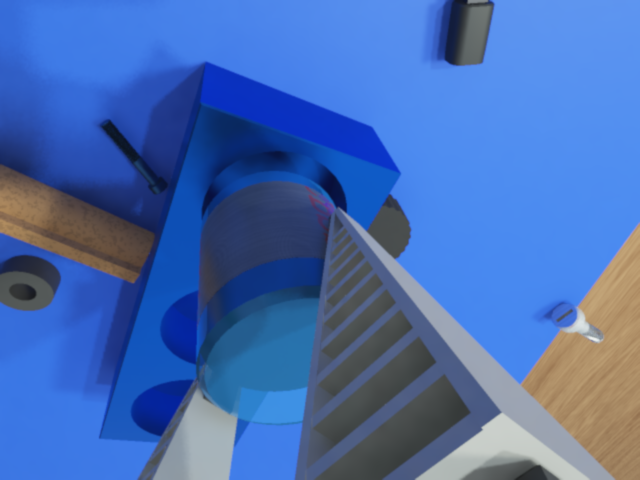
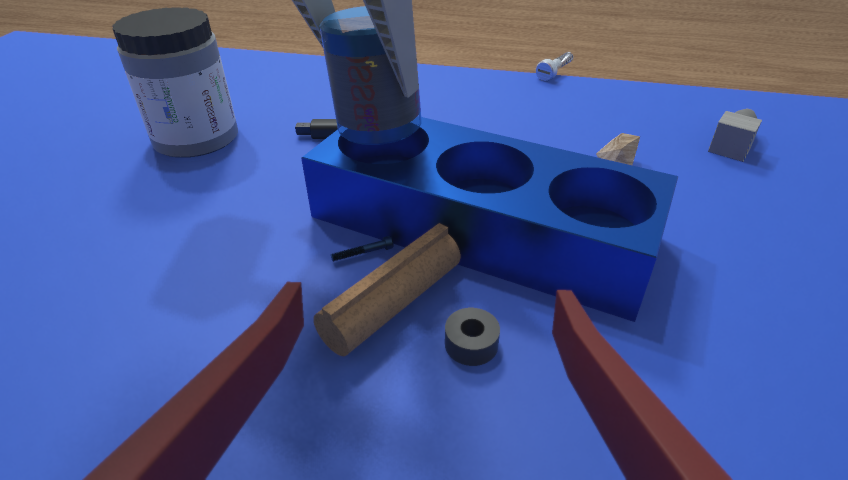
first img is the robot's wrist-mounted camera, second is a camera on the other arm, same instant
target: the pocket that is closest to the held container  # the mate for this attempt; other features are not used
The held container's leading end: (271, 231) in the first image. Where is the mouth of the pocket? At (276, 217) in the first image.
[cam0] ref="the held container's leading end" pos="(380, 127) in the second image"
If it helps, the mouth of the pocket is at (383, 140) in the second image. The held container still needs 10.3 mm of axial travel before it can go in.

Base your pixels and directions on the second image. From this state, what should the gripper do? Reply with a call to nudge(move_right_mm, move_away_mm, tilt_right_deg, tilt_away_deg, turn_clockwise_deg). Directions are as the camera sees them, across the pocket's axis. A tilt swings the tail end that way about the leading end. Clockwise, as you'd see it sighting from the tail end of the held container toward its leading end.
nudge(1.5, 2.5, 3, -3, 0)
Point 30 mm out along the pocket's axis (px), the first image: (283, 268)
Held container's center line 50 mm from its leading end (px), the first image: (291, 329)
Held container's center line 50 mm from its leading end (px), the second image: (369, 43)
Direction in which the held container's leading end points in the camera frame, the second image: [0.06, 0.80, 0.59]
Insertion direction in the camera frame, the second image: [0.00, 0.78, 0.63]
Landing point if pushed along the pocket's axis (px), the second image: (381, 142)
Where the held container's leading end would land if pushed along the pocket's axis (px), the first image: (269, 215)
